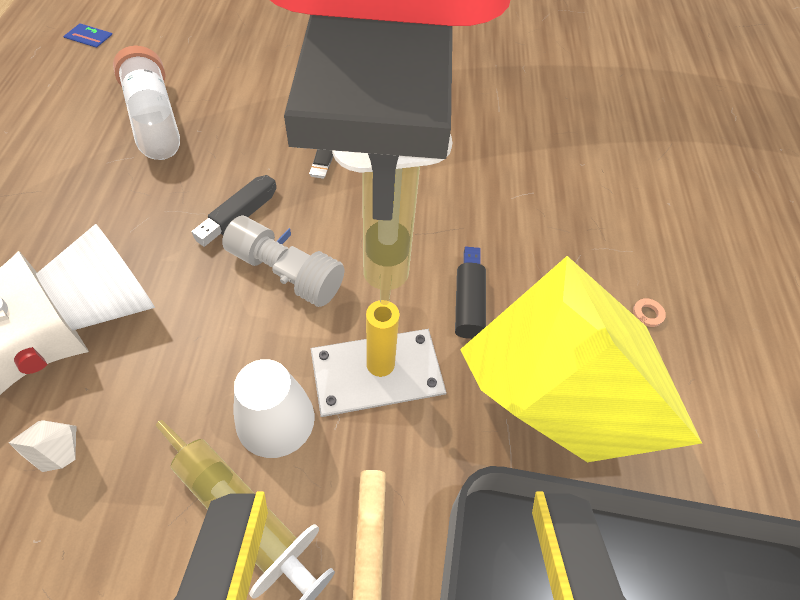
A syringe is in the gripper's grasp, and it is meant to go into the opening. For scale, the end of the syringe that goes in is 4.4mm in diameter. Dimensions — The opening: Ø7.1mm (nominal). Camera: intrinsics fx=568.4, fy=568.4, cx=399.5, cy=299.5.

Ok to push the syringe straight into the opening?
Yes. It's lined up and straight, so guide it straight in.
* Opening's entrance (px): (382, 314)
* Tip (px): (384, 301)
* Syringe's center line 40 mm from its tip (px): (388, 232)
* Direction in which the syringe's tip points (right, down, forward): [-0.05, 0.55, 0.84]
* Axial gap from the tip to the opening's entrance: 11 mm
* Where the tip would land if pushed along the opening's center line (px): (384, 315)
